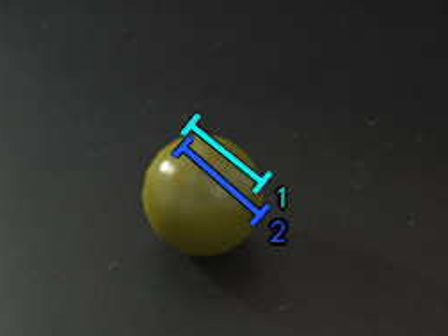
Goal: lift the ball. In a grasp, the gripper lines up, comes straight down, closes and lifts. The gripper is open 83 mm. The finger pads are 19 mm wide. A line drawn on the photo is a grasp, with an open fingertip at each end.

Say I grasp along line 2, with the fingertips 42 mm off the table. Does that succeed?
Yes.
